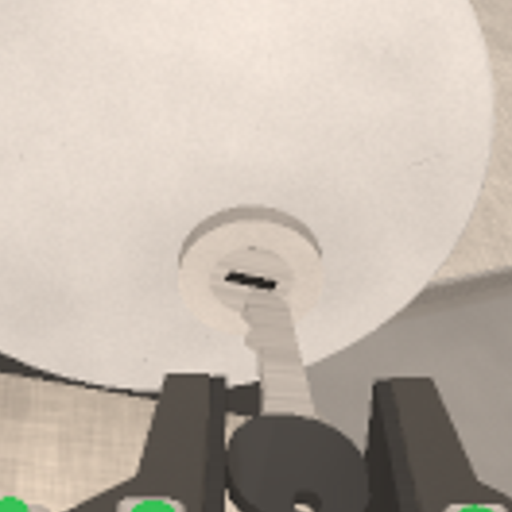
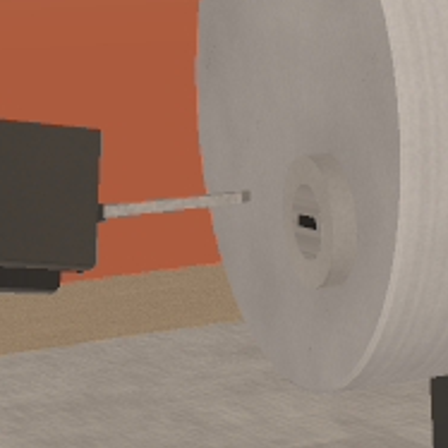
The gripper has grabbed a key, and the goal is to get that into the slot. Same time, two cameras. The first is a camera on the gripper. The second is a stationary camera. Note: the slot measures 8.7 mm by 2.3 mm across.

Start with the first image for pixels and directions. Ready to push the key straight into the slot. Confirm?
Not yet. Tilt the key's back end 5.1° left, pivoting on its tip. Roll it 3.3° clockwise, as seen from its back end. Shift the key 1.1 mm left and 5.8 mm to the far side. Then guide it straight in.
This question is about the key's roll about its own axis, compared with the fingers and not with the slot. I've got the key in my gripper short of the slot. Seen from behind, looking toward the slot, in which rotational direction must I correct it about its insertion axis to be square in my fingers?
Counter-clockwise
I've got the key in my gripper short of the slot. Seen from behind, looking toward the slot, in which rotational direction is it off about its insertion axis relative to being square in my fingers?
Clockwise
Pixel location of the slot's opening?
[251, 280]
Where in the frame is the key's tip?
[258, 293]
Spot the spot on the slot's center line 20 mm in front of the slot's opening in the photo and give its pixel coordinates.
[256, 357]
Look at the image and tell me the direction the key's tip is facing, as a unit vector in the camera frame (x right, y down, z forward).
[-0.10, -0.75, 0.66]
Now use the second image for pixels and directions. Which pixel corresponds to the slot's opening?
[307, 221]
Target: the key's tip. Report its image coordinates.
[247, 195]
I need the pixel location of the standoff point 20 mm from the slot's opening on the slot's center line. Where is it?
[204, 232]
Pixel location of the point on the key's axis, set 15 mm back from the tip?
[171, 203]
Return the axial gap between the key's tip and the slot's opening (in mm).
11.1
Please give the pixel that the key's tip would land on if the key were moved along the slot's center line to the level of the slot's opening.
[303, 190]
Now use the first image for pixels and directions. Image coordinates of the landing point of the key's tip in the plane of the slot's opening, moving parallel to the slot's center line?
[255, 253]
